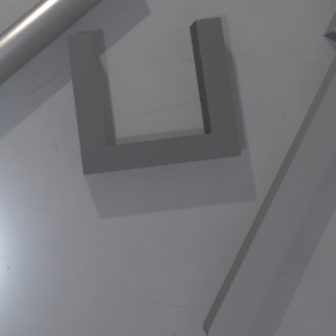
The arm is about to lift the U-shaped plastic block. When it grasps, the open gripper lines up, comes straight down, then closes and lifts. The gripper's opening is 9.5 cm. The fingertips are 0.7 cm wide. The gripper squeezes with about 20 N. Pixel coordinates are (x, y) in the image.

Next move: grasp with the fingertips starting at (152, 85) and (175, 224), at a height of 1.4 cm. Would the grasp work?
Yes
